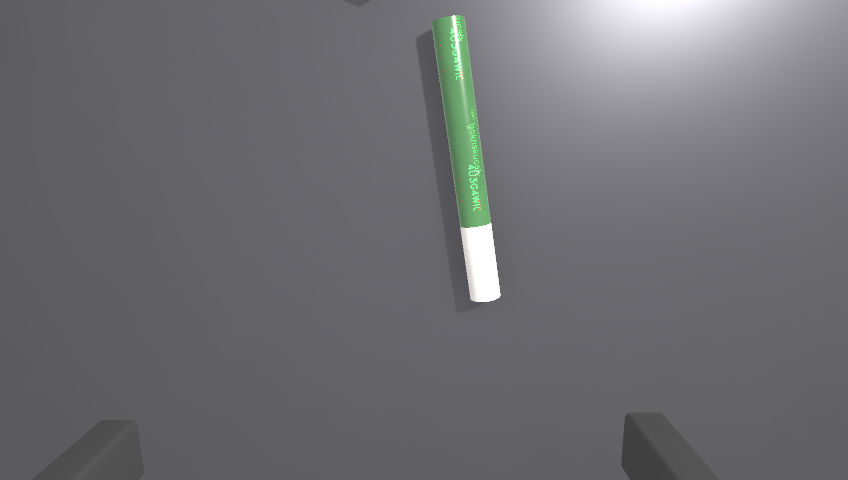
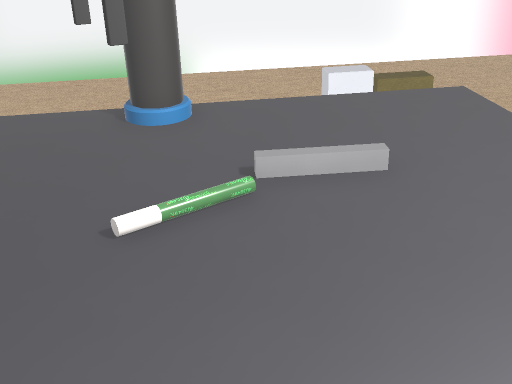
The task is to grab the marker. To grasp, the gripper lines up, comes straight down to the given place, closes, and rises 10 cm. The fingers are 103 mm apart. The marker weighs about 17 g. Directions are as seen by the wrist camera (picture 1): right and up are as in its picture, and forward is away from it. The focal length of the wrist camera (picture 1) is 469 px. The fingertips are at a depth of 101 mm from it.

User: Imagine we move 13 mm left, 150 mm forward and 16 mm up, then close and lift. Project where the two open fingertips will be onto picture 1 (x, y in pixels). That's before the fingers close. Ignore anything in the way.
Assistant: (285, 293) and (478, 290)

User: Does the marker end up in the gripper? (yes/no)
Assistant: no

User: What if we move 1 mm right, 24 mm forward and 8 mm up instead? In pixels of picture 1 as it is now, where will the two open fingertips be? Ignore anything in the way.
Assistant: (202, 377) and (588, 371)
